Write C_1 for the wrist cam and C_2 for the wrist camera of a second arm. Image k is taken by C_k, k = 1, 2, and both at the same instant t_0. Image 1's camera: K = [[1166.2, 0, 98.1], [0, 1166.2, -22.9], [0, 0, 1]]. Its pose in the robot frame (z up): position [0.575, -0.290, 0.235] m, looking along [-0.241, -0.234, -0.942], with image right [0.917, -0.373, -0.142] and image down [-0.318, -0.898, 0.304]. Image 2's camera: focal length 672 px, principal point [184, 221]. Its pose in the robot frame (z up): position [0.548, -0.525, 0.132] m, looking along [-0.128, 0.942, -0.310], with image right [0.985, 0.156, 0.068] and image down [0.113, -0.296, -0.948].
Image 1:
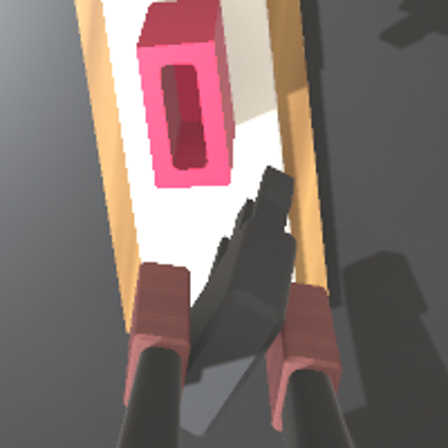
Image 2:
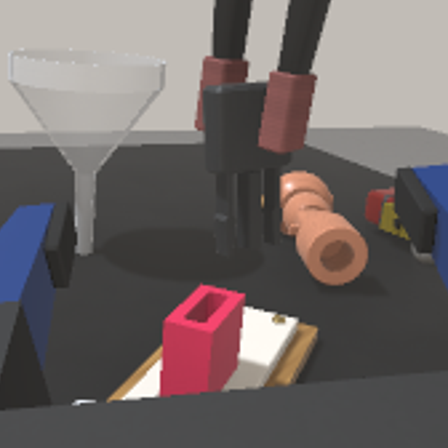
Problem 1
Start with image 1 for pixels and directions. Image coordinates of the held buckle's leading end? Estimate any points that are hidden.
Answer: [256, 211]

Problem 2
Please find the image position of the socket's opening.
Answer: [184, 117]

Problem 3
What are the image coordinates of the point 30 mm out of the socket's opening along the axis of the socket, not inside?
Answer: [168, 204]

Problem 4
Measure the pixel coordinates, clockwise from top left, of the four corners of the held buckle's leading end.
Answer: [268, 163], [295, 179], [245, 258], [218, 243]

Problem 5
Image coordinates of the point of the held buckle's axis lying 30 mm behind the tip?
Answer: [228, 327]

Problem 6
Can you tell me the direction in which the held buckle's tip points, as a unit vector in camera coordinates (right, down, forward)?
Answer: [0.25, -0.31, 0.92]

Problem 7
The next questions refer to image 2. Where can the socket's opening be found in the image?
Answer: [206, 306]

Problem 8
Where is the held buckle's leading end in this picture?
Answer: [249, 248]

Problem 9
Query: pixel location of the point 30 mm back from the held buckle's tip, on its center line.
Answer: [249, 123]

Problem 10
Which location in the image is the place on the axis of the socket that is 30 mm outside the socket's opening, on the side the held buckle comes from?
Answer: [216, 198]

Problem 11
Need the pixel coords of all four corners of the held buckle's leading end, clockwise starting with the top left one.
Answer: [216, 252], [268, 240], [281, 244], [227, 257]

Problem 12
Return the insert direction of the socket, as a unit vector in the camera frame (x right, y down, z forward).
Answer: [-0.07, 0.95, 0.31]

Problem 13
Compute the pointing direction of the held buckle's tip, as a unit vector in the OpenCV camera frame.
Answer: [0.03, 0.96, 0.26]

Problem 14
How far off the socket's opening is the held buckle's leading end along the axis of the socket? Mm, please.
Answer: 21 mm

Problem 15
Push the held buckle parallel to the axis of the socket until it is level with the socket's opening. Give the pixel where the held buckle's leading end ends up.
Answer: [240, 327]

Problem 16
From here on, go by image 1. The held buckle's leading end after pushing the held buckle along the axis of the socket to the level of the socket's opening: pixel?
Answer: [258, 150]

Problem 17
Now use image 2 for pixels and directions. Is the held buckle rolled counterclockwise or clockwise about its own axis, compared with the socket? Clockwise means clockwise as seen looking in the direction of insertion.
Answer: clockwise

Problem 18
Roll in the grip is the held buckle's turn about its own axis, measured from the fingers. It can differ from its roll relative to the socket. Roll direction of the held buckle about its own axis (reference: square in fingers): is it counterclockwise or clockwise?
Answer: clockwise

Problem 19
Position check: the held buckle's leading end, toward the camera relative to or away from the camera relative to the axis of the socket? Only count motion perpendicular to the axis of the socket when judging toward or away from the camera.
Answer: toward

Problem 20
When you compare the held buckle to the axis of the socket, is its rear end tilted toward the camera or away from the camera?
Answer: away

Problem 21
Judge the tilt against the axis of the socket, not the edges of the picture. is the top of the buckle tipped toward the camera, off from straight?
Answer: no

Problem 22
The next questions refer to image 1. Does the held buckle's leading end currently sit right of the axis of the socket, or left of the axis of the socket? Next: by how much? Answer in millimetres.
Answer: right, 13 mm

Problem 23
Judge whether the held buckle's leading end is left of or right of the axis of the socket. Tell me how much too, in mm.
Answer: right, 13 mm
